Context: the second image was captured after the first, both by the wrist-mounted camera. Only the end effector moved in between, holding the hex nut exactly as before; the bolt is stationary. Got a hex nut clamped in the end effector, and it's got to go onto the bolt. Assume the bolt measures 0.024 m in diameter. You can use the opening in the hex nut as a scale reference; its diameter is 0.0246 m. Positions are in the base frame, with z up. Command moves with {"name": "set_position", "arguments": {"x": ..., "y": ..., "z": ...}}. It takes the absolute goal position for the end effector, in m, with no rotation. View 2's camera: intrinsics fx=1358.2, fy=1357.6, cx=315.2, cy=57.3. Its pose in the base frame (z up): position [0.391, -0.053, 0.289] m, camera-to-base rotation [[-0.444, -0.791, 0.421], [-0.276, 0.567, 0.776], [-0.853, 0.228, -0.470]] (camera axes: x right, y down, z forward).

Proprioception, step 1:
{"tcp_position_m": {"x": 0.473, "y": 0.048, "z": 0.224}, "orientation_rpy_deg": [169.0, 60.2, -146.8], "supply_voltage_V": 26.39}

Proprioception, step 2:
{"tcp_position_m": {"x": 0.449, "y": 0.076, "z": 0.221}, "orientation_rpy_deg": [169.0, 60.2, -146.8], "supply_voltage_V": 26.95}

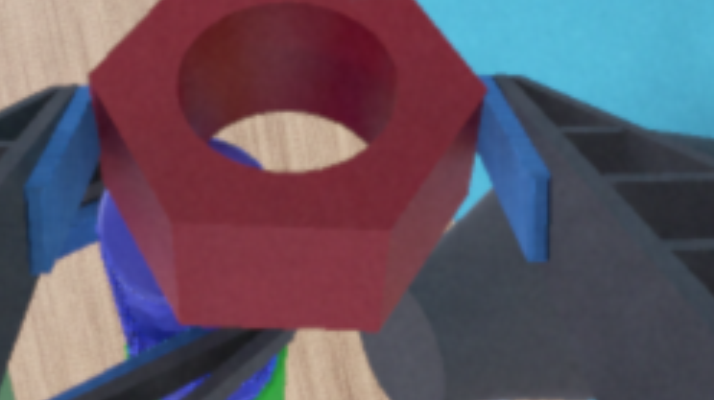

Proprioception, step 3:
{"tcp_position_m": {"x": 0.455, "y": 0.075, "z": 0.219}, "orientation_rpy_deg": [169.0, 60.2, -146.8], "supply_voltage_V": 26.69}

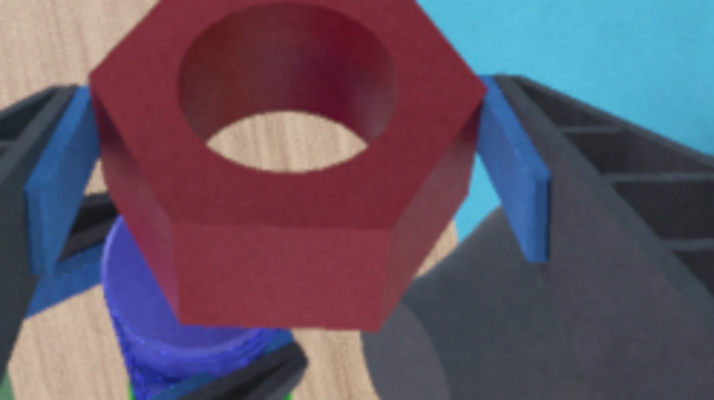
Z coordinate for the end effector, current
0.219
